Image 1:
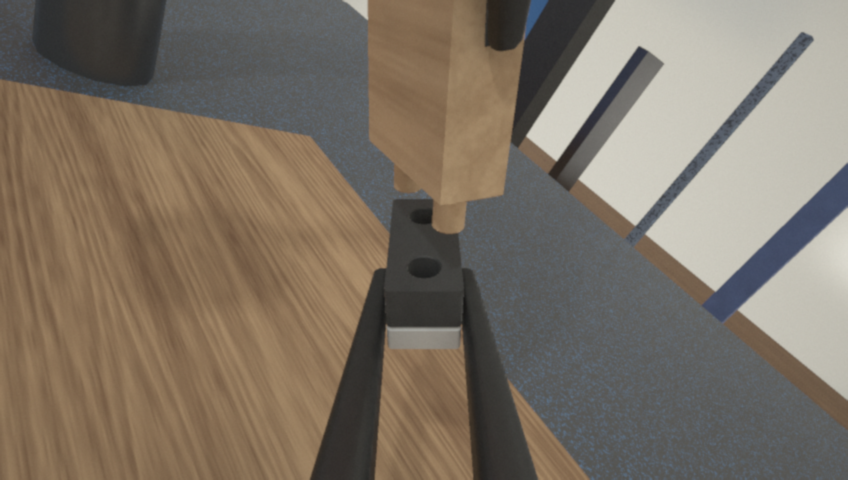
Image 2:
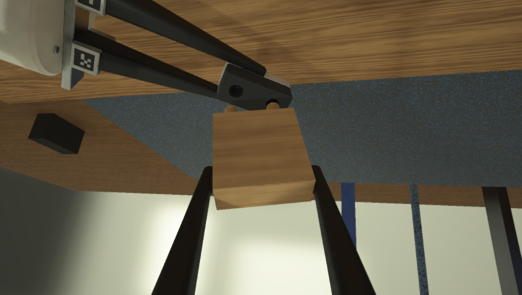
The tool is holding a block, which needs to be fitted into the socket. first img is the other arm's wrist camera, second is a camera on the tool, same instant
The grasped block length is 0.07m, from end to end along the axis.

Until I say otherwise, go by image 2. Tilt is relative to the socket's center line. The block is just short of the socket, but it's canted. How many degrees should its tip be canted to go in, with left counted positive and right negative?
-4°

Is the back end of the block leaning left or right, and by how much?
Right, 4°

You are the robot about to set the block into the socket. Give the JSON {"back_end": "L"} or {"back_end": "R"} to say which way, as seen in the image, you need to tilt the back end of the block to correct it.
{"back_end": "L"}

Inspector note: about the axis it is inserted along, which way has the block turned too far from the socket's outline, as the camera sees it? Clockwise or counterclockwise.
counterclockwise

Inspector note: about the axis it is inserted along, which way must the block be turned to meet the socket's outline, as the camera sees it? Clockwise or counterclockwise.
clockwise

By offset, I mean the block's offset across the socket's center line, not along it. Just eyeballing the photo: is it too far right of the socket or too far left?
It's too far left.

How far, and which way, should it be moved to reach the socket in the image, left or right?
2.2 mm right

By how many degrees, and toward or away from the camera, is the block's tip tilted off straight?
5 degrees, toward the camera.
